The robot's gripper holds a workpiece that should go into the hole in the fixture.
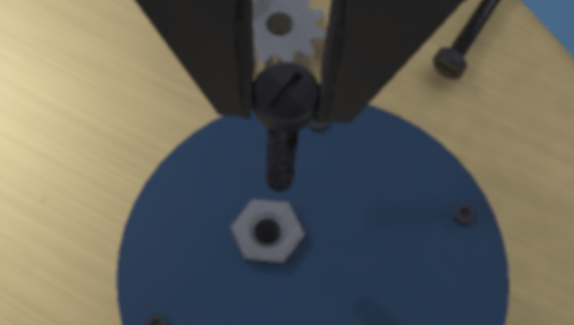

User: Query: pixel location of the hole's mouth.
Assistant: (267, 229)

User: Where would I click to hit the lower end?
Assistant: (279, 179)

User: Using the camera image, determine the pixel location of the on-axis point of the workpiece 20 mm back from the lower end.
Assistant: (282, 142)

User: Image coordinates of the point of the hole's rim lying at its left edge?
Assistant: (253, 228)

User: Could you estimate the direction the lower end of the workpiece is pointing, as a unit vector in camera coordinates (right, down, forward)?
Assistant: [-0.03, 0.44, 0.90]

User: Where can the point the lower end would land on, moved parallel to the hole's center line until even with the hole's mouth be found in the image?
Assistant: (277, 218)

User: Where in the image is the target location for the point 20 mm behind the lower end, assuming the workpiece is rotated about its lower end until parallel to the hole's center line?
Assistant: (281, 138)

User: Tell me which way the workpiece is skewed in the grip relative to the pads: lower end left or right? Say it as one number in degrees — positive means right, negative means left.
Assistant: 0

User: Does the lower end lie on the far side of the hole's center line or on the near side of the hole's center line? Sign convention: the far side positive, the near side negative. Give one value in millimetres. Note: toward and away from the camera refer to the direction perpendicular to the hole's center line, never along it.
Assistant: 2.8

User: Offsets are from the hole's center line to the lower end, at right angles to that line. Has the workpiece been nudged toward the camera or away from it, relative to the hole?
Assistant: Away from it

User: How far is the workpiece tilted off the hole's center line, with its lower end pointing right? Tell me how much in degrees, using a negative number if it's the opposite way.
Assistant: 0

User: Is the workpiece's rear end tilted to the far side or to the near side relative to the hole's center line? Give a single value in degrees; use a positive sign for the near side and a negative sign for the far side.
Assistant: 3

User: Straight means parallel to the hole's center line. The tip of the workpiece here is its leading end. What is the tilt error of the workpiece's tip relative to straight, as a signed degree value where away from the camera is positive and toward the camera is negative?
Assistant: +3°
